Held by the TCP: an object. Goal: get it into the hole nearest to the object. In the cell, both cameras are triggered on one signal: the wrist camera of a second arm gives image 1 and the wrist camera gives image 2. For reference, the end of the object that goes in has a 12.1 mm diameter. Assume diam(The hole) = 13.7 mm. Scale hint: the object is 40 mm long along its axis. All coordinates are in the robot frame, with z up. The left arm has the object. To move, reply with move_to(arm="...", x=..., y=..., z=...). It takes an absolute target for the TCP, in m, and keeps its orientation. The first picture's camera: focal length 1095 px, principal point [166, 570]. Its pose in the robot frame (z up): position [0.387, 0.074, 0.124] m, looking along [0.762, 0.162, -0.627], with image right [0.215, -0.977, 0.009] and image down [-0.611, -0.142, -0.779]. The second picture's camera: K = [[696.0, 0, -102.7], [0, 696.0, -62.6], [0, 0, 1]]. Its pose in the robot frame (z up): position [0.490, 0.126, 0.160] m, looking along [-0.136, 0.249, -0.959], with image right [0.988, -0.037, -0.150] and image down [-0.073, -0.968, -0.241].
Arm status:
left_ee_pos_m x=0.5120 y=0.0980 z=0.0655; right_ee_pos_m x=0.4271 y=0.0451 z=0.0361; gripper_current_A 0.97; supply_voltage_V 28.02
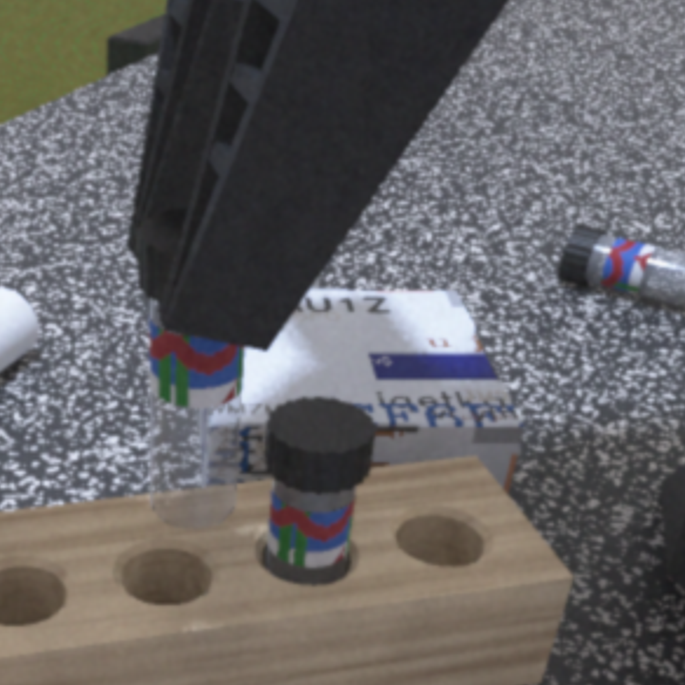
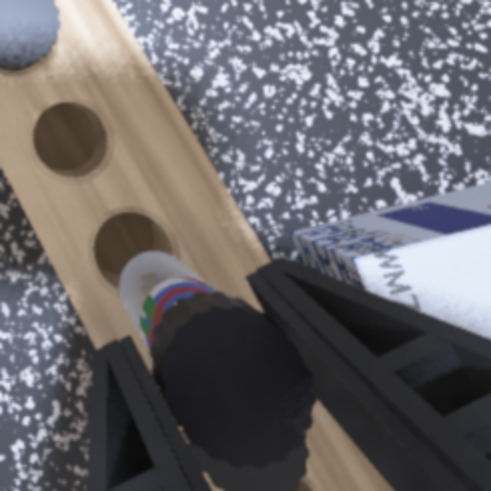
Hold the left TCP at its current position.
move_to(arm="left", x=0.5120, y=0.0980, z=0.0655)
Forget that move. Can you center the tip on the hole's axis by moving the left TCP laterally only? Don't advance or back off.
move_to(arm="left", x=0.5107, y=0.1014, z=0.0655)
